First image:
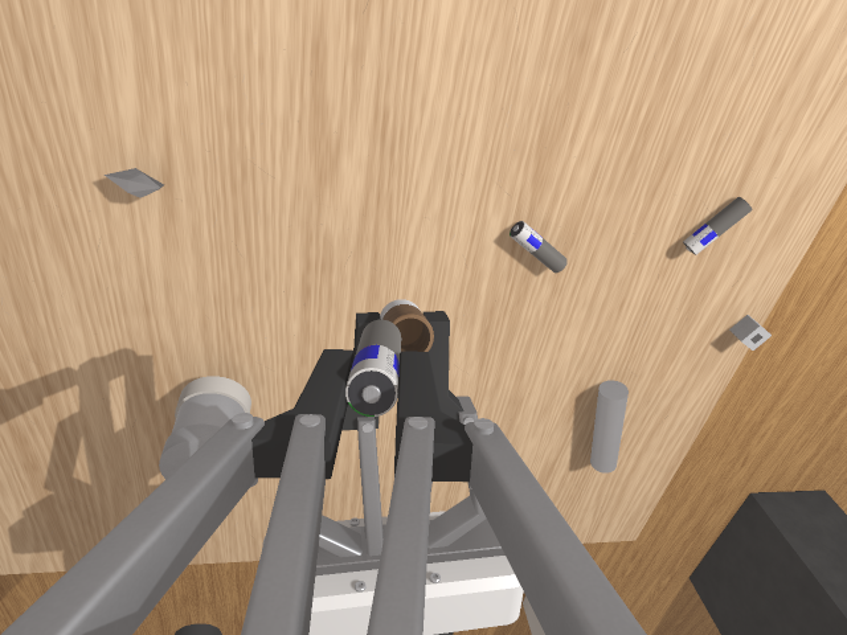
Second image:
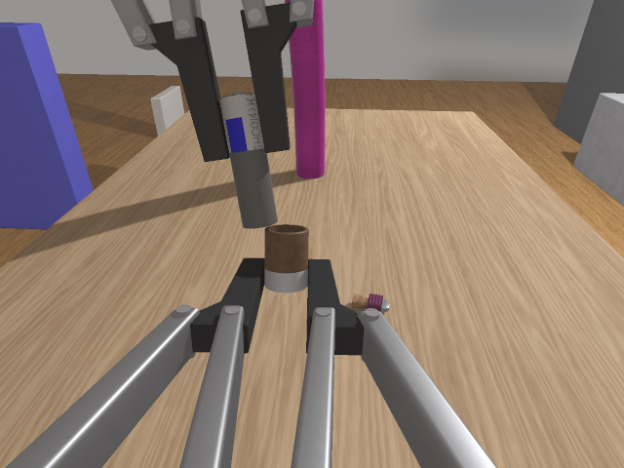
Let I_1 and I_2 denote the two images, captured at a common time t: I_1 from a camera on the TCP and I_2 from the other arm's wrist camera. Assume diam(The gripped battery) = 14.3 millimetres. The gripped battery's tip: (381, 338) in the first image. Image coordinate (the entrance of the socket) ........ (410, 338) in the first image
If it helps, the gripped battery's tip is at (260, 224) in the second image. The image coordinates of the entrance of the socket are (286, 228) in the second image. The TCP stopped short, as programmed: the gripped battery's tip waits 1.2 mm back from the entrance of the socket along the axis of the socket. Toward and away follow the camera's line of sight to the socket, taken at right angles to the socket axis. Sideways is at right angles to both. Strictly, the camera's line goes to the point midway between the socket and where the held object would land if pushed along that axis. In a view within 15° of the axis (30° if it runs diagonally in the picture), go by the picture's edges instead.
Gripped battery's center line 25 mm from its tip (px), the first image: (377, 362)
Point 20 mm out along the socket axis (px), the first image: (419, 355)
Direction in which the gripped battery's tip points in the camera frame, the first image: [-0.02, -0.25, 0.97]
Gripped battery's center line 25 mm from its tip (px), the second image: (249, 162)
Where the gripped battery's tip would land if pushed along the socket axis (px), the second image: (260, 227)
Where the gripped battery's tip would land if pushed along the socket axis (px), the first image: (381, 337)
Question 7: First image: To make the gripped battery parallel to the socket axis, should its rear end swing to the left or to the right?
Right
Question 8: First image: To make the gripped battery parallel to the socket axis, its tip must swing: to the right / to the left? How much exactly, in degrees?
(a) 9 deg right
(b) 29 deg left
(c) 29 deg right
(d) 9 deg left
d
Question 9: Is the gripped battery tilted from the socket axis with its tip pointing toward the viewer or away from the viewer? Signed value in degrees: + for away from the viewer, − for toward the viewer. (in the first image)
+4
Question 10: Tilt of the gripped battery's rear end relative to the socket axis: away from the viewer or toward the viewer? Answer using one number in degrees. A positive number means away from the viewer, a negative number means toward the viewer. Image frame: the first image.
-4
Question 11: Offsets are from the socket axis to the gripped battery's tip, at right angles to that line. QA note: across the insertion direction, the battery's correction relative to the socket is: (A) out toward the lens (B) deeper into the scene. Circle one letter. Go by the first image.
B
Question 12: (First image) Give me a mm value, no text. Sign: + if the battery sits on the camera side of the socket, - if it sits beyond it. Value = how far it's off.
5
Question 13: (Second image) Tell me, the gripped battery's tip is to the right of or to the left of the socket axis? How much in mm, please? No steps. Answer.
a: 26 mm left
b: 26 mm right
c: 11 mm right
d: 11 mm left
d
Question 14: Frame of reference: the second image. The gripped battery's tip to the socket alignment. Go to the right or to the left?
Right
